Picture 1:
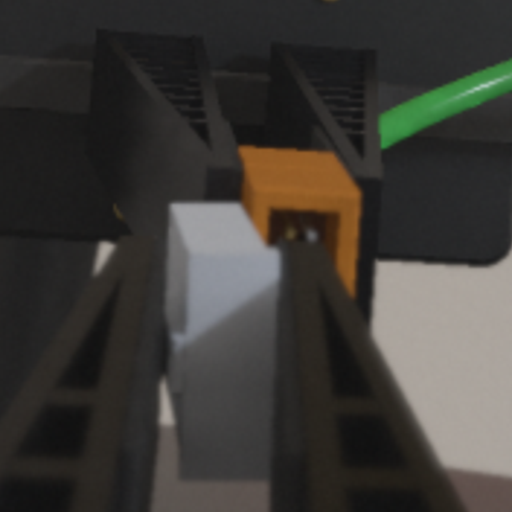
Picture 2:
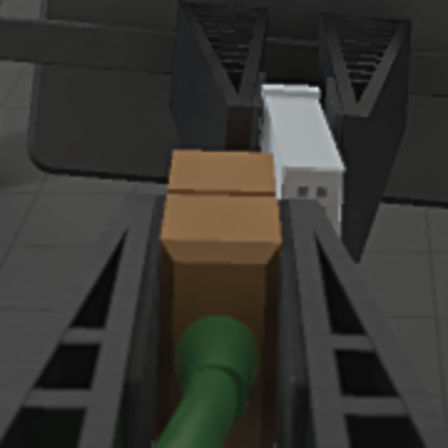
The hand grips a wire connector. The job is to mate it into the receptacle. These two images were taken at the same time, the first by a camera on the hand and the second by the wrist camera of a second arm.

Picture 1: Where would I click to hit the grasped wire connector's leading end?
(201, 286)
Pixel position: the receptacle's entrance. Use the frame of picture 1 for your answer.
(298, 293)
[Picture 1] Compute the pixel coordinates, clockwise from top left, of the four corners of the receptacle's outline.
(269, 206), (340, 211), (328, 381), (255, 377)
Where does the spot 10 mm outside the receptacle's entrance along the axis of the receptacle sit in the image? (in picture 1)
(309, 324)
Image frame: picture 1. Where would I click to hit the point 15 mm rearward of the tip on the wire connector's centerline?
(217, 329)
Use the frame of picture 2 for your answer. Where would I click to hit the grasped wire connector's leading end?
(308, 239)
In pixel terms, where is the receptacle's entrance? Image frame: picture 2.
(220, 241)
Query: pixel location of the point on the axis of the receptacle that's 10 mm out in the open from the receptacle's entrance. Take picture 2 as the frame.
(222, 204)
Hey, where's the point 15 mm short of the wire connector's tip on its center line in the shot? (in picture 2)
(293, 183)
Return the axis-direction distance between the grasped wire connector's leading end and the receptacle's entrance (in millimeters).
0.5 mm
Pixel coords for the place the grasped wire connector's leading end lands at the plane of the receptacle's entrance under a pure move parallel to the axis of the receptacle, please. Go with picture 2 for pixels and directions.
(309, 241)
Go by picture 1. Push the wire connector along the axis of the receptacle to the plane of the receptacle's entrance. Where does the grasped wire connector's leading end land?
(201, 284)
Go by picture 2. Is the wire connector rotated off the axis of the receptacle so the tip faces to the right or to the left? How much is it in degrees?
Right, 3°
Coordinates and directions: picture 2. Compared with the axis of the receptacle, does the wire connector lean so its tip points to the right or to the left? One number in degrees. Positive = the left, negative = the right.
-3
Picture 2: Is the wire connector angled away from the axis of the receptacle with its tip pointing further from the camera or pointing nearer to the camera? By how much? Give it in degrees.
Further, 1°
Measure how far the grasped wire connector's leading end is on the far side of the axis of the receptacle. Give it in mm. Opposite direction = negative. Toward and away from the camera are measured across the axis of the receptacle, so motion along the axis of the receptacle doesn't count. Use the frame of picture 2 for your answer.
0.5
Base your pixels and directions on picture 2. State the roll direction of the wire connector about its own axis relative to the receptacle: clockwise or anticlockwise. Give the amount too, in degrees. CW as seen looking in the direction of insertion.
Anticlockwise, 2°
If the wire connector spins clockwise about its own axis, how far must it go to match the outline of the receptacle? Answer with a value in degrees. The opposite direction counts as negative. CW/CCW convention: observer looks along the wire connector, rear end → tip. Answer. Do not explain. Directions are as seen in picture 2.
2
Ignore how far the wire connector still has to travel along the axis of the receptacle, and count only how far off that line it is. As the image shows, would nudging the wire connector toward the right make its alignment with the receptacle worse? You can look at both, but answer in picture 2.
Yes
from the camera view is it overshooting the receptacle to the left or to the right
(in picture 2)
to the right
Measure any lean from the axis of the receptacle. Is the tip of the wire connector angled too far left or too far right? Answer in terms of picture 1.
Too far left
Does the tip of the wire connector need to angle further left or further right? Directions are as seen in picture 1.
Further right
